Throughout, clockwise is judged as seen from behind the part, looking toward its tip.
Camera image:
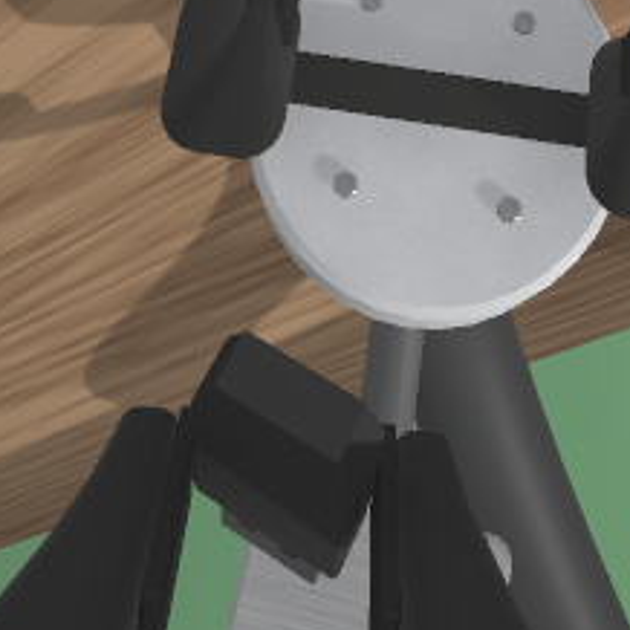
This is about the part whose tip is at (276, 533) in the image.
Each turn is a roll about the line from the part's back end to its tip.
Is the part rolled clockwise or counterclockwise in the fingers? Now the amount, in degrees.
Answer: clockwise, 24 degrees
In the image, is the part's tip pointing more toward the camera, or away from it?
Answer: away
